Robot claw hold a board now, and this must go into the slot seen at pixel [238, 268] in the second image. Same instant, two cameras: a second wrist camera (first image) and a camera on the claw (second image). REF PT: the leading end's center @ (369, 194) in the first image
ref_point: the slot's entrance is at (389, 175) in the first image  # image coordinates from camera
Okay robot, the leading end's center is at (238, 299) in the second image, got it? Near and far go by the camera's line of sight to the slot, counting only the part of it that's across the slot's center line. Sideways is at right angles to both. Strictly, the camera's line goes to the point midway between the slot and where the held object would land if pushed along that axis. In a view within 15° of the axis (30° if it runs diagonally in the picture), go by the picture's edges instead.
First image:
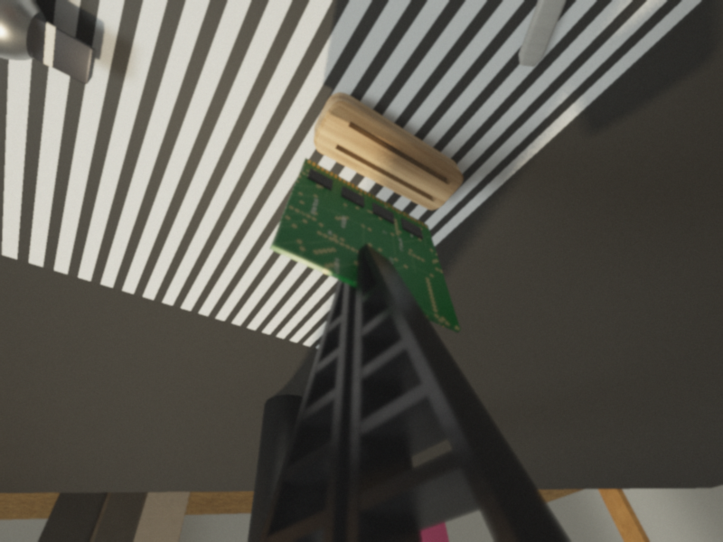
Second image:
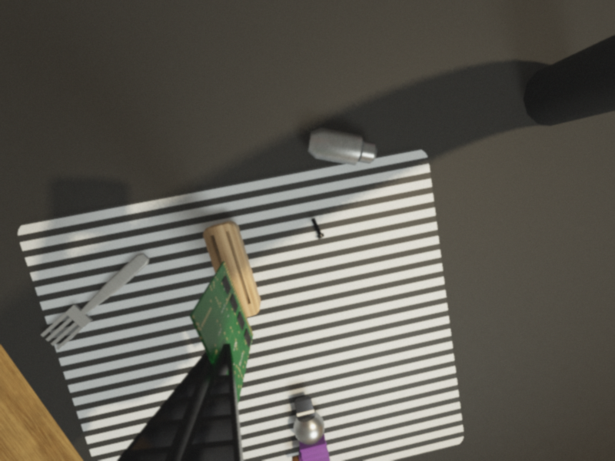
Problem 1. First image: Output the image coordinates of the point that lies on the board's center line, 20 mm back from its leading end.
(370, 216)
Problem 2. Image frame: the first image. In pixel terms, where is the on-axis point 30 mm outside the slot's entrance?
(399, 209)
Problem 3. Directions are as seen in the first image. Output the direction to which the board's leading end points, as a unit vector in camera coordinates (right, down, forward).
[0.00, -0.60, 0.80]
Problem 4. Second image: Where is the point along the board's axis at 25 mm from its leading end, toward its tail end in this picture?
(231, 319)
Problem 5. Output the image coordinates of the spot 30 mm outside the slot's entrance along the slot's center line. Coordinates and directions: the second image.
(231, 279)
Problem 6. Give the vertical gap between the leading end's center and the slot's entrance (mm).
30
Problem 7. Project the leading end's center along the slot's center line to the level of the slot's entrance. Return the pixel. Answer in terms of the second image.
(244, 286)
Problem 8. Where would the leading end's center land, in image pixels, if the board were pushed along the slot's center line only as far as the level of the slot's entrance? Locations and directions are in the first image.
(363, 161)
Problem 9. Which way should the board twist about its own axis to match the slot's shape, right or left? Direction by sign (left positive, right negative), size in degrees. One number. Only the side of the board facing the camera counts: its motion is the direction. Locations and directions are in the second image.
-1
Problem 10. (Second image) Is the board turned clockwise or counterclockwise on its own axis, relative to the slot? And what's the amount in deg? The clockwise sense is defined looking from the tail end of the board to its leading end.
1° counterclockwise
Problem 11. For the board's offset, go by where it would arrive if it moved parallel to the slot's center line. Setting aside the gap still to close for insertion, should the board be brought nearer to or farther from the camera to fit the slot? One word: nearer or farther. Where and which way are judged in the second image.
nearer
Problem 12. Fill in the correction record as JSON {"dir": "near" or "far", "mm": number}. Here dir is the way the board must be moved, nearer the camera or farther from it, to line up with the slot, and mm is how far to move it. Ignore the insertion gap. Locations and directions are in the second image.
{"dir": "near", "mm": 11}
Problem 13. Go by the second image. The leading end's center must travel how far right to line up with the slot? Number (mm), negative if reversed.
-11
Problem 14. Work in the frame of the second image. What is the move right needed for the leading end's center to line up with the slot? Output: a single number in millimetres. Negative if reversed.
-11
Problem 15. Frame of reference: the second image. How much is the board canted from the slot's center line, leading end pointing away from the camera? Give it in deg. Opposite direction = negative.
-9
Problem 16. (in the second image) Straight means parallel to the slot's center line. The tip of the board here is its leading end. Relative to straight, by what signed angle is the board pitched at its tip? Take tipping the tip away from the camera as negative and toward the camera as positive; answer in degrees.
+9°
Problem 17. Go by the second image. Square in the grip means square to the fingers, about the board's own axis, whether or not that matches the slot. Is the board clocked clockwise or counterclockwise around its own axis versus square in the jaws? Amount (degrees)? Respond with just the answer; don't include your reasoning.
11° counterclockwise
